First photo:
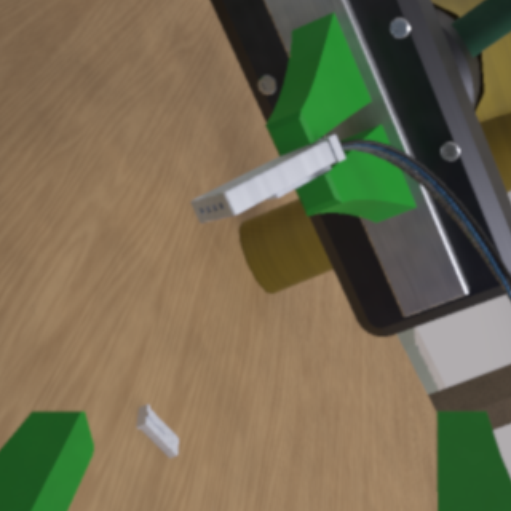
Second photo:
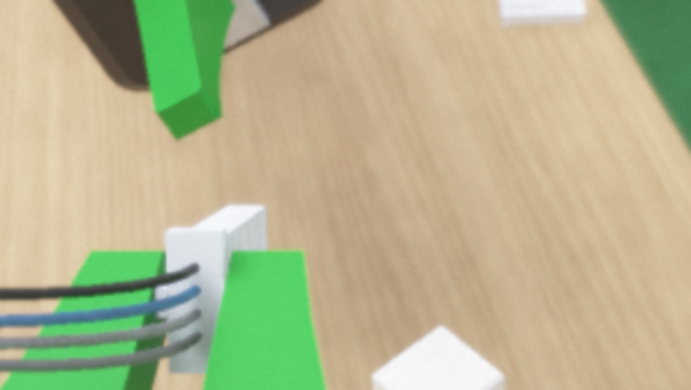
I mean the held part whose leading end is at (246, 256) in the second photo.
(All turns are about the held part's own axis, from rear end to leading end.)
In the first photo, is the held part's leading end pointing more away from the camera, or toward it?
toward

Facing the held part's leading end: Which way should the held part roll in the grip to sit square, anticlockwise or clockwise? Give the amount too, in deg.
anticlockwise, 1.6 degrees

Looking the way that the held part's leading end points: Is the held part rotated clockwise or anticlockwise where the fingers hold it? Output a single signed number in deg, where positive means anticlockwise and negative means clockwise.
1.6
